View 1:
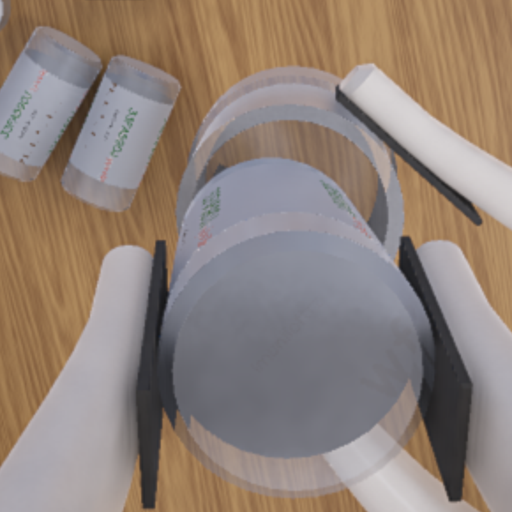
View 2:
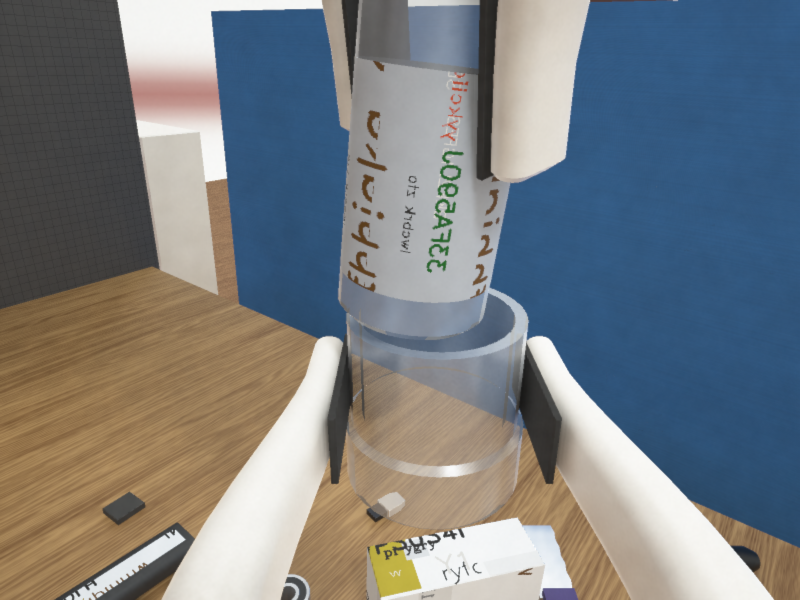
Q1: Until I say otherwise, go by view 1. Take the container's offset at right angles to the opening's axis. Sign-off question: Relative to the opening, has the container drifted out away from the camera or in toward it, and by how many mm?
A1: Out away from the camera, 6 mm

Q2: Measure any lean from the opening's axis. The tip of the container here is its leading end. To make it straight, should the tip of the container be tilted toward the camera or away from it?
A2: The tip should be tilted 4.6° toward the camera.

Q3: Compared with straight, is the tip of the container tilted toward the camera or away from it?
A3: The tip is tilted 4.6° away from the camera.

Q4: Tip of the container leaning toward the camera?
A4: No

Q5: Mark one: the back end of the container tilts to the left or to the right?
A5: right

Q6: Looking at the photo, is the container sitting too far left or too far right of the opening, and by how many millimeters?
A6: Too far left, 3 mm
